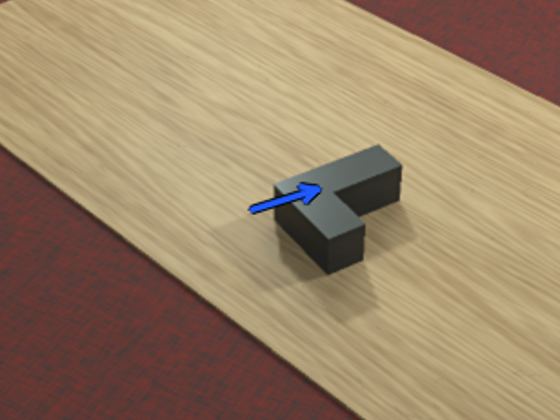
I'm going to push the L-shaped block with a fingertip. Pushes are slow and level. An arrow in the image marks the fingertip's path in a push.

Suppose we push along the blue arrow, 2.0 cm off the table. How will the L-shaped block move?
It slides, and turns clockwise by about 35° (seen from above).
